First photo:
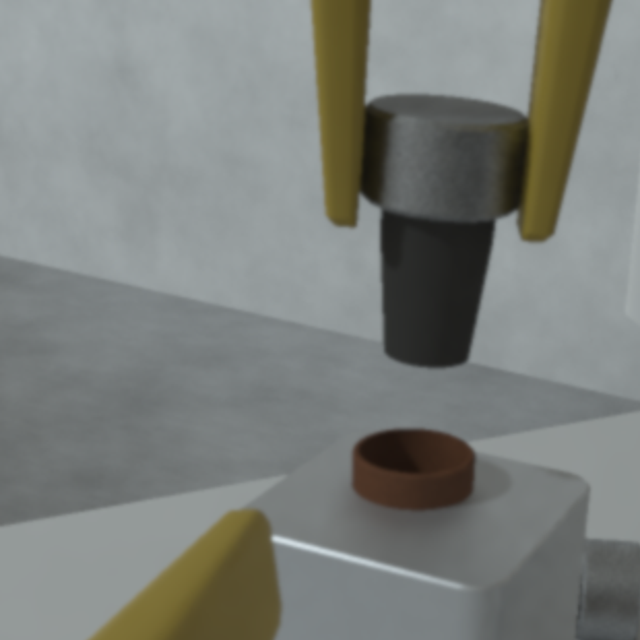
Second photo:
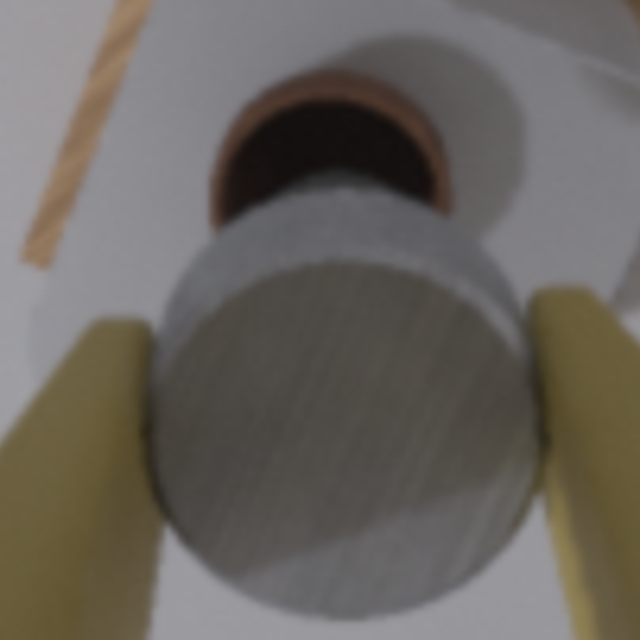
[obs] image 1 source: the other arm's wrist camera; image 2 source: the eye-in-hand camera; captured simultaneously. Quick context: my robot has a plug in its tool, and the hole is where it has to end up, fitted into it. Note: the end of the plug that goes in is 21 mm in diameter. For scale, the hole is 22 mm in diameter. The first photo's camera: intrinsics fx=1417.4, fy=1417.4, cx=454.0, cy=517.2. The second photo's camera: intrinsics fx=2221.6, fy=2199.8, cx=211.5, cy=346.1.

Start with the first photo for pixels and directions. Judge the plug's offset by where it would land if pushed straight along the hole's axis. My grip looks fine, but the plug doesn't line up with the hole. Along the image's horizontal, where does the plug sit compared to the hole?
To the right of it.
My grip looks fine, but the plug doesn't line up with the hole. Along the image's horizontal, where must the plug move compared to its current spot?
To the left of it.
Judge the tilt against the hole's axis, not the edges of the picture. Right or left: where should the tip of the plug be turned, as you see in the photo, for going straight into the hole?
right
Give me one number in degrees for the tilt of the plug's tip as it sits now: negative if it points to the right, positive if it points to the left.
+2.4°
